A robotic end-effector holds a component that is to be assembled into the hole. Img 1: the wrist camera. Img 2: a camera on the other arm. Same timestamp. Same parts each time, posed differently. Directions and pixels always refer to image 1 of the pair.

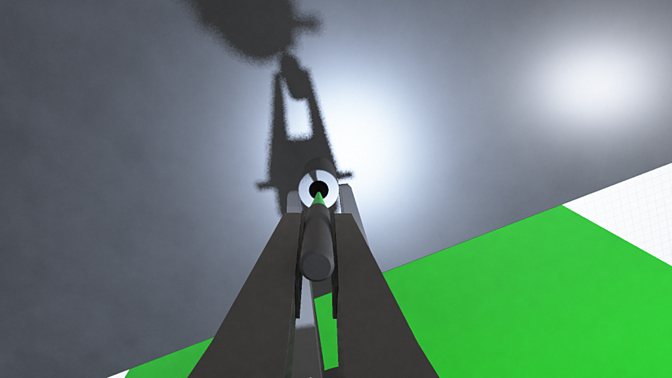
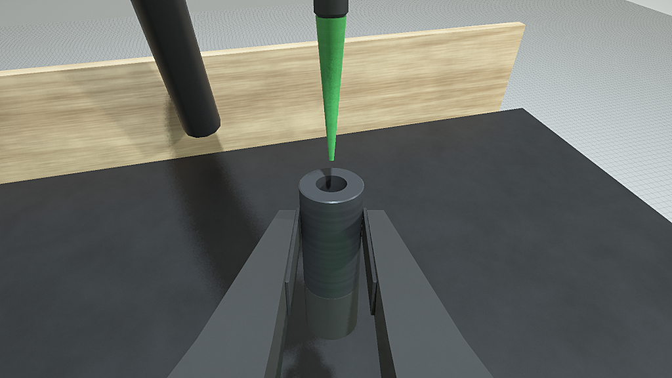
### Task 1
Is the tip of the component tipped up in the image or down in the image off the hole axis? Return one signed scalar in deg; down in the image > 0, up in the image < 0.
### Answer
0
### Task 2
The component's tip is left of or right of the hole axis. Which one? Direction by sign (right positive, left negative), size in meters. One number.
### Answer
0.0000
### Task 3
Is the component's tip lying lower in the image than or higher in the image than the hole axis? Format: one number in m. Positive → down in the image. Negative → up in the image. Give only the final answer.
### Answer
0.0000
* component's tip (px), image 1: [318, 193]
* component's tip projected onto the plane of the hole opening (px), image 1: [318, 190]

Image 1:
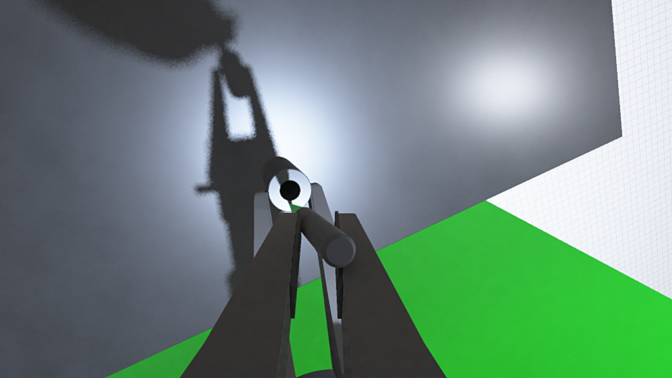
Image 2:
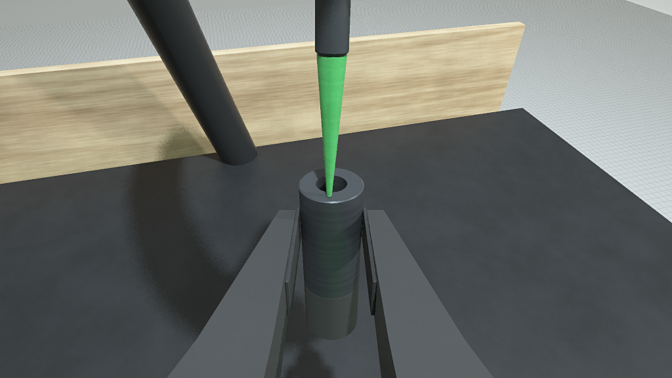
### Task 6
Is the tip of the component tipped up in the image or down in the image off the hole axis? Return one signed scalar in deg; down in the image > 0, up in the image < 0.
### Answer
5
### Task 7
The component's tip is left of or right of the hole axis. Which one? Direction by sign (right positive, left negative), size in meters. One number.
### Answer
0.0003
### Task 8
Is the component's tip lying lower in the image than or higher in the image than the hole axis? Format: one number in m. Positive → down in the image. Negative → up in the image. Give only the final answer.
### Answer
0.0079
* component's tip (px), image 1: [290, 205]
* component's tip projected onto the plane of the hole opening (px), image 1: [290, 205]
